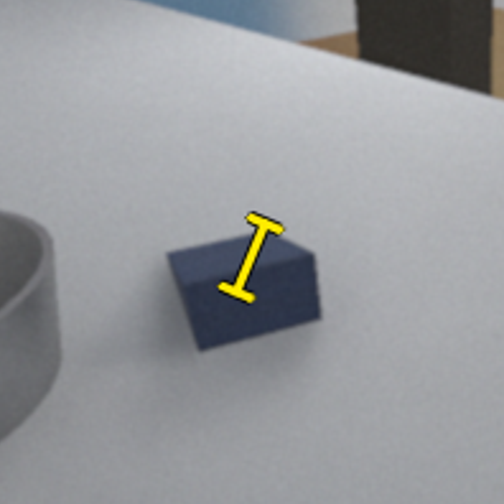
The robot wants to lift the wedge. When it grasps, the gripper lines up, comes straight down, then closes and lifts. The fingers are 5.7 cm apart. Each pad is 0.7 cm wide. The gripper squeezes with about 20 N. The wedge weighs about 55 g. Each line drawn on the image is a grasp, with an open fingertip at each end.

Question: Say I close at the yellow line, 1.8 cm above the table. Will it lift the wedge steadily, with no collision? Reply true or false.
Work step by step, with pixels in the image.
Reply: Open fingertips: (236, 292) and (265, 223)
Way in: a finger hits the wedge at (238, 270).
Answer: false
